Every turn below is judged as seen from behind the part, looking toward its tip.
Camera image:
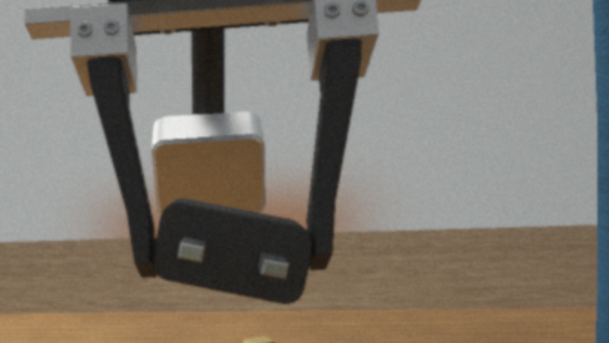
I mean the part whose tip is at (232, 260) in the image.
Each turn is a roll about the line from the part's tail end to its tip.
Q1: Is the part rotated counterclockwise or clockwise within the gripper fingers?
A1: Counterclockwise
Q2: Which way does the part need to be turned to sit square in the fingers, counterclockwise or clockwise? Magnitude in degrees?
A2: Clockwise, 14 deg
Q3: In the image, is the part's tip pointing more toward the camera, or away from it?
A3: Toward
